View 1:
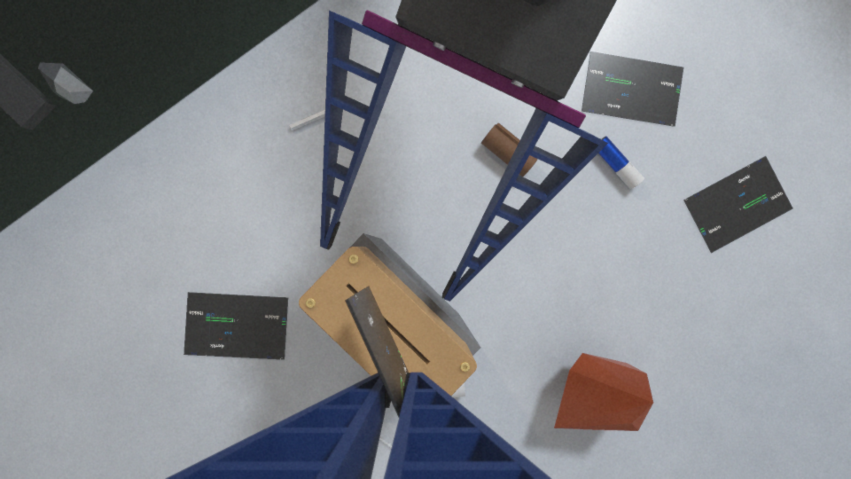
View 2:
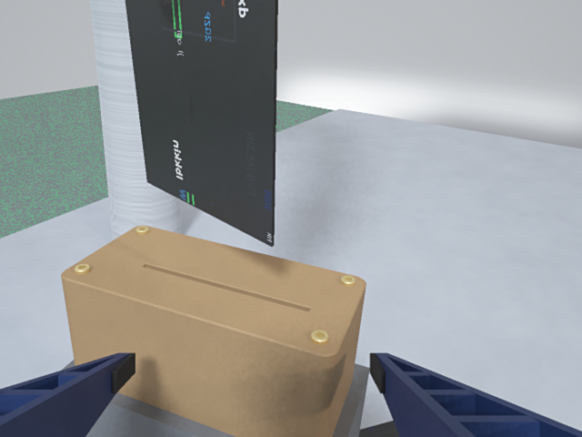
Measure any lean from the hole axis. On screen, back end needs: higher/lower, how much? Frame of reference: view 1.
Lower, 3°

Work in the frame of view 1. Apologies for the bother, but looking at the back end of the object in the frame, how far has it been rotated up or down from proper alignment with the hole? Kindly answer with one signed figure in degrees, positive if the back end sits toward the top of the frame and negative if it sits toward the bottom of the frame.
+3°

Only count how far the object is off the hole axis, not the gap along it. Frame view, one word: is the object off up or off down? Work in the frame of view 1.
down

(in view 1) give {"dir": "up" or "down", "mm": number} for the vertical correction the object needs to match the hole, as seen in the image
{"dir": "up", "mm": 4.0}

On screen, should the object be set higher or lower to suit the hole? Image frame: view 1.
higher

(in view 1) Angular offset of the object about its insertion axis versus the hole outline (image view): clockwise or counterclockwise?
clockwise

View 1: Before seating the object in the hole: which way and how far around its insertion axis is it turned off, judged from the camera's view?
clockwise 21°

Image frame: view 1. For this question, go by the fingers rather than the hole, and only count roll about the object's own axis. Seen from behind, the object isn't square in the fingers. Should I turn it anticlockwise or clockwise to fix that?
clockwise

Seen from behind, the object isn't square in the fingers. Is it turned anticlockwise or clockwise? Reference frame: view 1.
anticlockwise

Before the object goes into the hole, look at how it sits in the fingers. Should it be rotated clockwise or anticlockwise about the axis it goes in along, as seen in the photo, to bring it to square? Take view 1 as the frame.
It should be rotated clockwise.

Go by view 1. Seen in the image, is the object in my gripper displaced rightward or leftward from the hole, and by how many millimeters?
Rightward, 4.3 mm

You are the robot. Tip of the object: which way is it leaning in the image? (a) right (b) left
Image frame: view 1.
b
